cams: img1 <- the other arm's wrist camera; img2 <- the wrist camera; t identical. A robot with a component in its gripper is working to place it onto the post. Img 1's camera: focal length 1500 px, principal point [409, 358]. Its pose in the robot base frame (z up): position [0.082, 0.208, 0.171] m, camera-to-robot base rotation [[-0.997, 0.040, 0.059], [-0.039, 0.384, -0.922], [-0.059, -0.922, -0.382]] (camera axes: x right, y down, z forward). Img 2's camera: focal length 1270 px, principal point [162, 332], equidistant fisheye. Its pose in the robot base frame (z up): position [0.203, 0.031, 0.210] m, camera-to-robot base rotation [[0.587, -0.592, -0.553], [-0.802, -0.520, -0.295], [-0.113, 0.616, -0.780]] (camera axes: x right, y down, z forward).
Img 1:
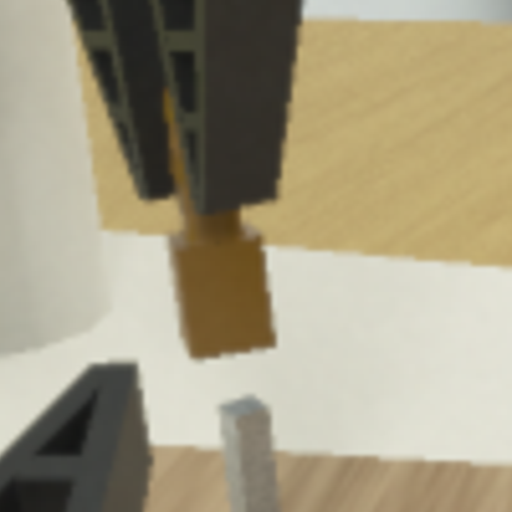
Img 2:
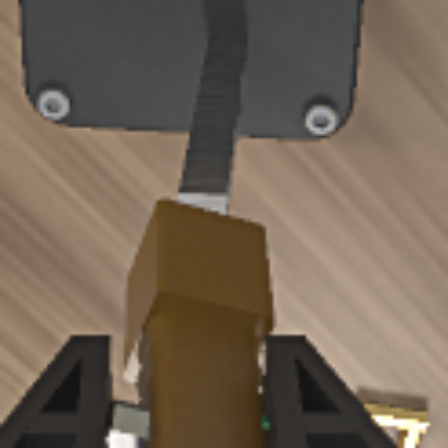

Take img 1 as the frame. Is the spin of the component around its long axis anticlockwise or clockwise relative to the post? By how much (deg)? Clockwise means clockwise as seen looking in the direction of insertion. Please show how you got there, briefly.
Across its leading end, its midline runs from [185, 351] to [270, 337]
Matched to the post, that would run from [189, 354] to [266, 335]
So it's rolled about 18° clockwise
=> 18° clockwise
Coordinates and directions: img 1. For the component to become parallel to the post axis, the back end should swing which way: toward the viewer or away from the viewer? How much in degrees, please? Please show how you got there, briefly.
If it were straight, the component would be seen about 69° from end-on
It's seen about 75° from end-on
Its back end leans 75 - 69 = 6° away from the viewer, so its leading end points toward the viewer
=> 6° toward
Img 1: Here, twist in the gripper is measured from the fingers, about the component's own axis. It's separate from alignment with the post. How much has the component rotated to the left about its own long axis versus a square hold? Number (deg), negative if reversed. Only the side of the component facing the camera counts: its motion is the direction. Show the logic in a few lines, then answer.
Across its leading end, its midline runs from [185, 351] to [270, 337]
Square in the fingers, that would run from [189, 354] to [266, 335]
So it's rolled about 18° to the left
=> 18
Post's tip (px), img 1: [243, 405]
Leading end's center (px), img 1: [228, 344]
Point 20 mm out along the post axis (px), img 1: [230, 290]
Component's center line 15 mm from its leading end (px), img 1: [215, 253]
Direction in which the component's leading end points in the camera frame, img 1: [0.10, 0.96, 0.28]
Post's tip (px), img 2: [202, 214]
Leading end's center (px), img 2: [195, 253]
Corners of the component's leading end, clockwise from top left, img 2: [158, 194], [267, 224], [229, 309], [124, 282]
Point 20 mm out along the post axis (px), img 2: [187, 306]
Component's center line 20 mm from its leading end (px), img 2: [198, 361]
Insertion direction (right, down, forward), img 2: [0.11, -0.62, 0.78]
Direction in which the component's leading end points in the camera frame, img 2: [0.00, -0.64, 0.77]
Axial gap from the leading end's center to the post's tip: 11.1 mm
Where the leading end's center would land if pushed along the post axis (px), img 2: [203, 205]
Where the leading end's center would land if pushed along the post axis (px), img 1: [235, 408]
